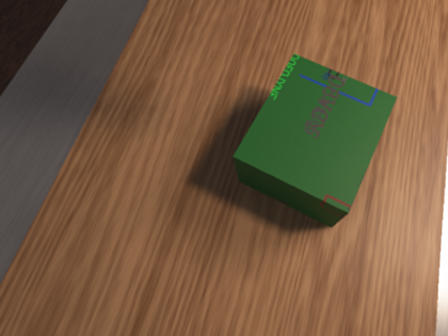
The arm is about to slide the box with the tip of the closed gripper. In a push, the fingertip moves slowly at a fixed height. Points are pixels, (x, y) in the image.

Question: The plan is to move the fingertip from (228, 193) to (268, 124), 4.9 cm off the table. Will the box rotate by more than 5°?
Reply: Yes
